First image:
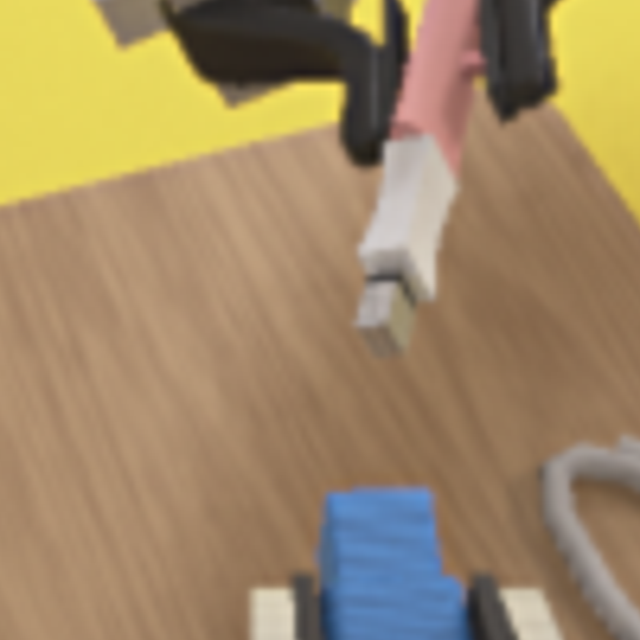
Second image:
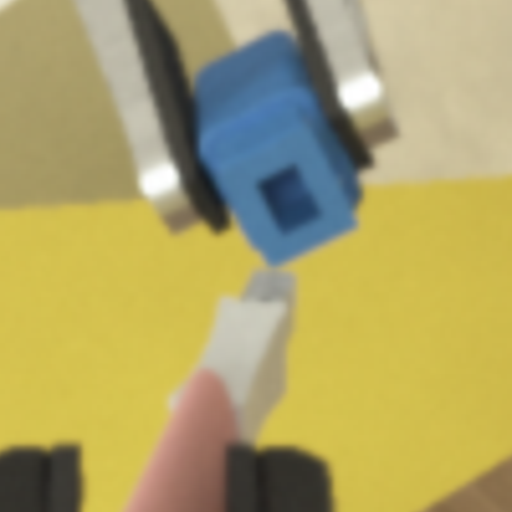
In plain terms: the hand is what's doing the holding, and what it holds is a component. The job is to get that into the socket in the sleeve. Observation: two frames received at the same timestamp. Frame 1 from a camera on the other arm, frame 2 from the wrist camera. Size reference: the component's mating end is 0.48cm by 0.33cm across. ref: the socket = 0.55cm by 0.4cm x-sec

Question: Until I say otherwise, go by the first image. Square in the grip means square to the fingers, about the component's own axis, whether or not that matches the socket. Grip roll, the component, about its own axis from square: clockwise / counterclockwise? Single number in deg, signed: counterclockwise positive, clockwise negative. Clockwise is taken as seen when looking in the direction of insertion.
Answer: +1
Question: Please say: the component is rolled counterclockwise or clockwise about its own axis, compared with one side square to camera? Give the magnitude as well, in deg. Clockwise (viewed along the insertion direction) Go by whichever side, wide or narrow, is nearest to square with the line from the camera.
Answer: Hard to tell from this view: probably between 63 deg clockwise and 13 deg clockwise. I'd look again from closer, or from another side.
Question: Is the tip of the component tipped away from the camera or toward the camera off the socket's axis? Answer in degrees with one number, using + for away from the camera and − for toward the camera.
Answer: -3
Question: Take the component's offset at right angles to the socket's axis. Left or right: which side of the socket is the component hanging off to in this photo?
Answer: right
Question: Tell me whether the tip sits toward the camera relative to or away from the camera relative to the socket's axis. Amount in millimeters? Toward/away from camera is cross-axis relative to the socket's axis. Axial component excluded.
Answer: Away, 1.2 mm
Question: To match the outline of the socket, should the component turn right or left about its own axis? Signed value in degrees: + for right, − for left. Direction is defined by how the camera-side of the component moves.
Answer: +28
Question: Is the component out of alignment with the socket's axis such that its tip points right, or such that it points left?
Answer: Left
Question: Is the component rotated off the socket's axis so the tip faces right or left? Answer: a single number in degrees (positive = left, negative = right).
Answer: +16
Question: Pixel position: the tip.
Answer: (380, 341)
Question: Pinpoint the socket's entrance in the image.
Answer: (372, 524)
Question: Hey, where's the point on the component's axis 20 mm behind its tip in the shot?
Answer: (415, 192)
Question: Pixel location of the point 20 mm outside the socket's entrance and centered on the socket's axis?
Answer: (349, 347)
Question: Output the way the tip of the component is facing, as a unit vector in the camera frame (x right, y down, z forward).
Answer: [-0.22, 0.76, -0.61]
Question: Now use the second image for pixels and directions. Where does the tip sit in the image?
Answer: (275, 297)
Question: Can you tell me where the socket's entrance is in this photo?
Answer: (288, 199)
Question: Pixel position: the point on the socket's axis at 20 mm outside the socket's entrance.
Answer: (305, 268)
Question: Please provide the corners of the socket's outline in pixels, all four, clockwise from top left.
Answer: (254, 183), (295, 163), (322, 215), (282, 235)
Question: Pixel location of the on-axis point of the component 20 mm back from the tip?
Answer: (219, 421)
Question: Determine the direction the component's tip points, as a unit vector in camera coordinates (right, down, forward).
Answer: [0.25, -0.46, 0.85]
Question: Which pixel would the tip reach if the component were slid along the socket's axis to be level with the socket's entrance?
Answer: (261, 221)
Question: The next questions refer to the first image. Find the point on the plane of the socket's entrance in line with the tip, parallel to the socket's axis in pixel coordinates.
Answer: (406, 527)
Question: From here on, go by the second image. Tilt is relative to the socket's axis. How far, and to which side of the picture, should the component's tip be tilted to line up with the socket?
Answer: 16° to the left
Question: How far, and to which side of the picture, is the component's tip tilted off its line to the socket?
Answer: 16° to the right
